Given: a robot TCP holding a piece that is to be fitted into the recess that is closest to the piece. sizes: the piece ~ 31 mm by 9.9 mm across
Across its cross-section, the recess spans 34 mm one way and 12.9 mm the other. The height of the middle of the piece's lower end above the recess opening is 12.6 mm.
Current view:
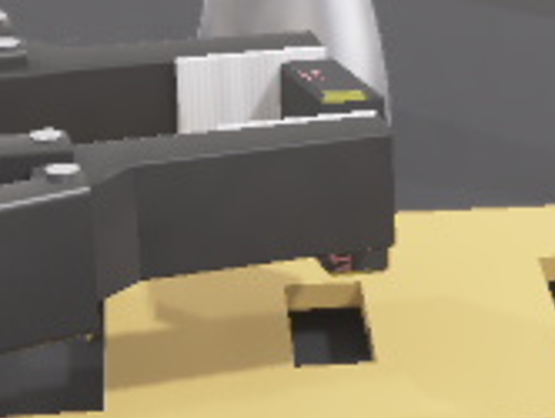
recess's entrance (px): x=329, y=322
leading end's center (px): x=336, y=252
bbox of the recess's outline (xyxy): [283, 281, 377, 367]
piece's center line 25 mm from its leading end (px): x=330, y=102
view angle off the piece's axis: 75°
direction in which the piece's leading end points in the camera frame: [-0.02, 0.96, 0.27]
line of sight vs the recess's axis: 67°
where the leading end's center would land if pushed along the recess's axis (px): x=338, y=323
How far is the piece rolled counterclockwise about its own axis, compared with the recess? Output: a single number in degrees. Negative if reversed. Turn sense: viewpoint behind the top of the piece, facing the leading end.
10
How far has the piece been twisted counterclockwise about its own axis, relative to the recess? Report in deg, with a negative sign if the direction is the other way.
10
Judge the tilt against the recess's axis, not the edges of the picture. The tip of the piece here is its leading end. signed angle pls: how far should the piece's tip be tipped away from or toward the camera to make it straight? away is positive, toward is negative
+7°
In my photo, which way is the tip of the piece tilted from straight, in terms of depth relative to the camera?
Toward the camera
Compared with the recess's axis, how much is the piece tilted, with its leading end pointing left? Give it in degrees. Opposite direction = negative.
0
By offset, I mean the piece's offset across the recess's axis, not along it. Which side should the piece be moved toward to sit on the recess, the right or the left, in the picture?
left
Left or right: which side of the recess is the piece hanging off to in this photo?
right
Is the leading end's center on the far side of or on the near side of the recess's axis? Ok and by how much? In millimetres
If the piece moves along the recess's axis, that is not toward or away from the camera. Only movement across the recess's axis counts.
near side, 0.4 mm
